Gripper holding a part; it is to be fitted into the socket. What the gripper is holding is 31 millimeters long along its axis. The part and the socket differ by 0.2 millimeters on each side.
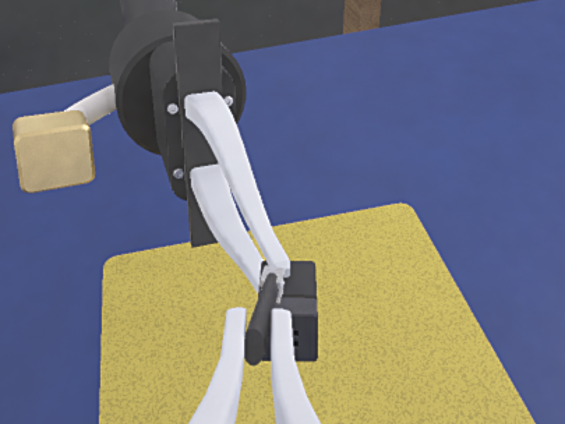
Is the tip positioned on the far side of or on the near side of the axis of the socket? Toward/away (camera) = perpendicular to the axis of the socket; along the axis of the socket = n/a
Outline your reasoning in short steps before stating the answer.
Tip at (274, 275), socket at (287, 339)
Gap along the axis ≈ 2.4 mm
Pushed straight in, it lands at (274, 269)
Its miss has a component of 68.5 px to the near side
Scale that way ≈ 3.08 px/mm
Offset = 68.5 / 3.08 = 22.2 mm
So: near side

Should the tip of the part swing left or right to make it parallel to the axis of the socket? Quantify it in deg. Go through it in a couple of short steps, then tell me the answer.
Tip at (274, 275)
30 mm back along its center line: (254, 343)
If it were straight, that would be at (268, 372)
The difference has a component of 15.4 px left
At about 4.97 px/mm, that's 15.4 / 4.97 = 3.1 mm
Its back end leans asin(3.1 / 30) = 6° that way, so its tip points right
So: 6° left

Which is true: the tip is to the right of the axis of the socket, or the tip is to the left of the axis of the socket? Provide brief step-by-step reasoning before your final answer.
Tip at (274, 275), socket at (287, 339)
Gap along the axis ≈ 2.4 mm
Pushed straight in, it lands at (274, 269)
Its miss has a component of 15.0 px left
Scale that way ≈ 3.82 px/mm
Offset = 15.0 / 3.82 = 3.9 mm
So: left

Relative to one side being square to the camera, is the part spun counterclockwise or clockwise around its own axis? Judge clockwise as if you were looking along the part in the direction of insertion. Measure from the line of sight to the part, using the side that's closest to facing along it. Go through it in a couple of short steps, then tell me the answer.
Across its tip, its midline runs from (264, 274) to (284, 277)
Square to the camera, that would run from (264, 272) to (284, 279)
So it's rolled about 13° counterclockwise
So: counterclockwise

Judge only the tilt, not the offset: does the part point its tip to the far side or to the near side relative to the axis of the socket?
far side

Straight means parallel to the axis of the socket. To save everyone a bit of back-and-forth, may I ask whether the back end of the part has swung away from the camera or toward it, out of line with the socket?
Toward

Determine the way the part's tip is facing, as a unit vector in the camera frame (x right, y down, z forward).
[0.15, -0.13, 0.98]

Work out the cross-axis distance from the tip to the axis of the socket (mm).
22.5
